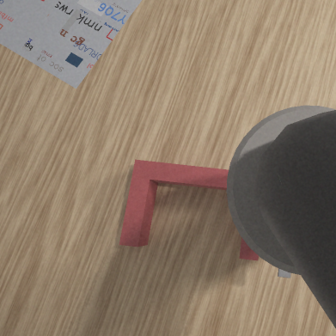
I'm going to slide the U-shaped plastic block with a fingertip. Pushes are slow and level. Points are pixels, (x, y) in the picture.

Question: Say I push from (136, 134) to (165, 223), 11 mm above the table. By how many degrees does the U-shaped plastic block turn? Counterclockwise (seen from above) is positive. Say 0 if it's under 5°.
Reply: 40

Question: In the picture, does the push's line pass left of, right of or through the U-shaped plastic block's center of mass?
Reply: Left of it
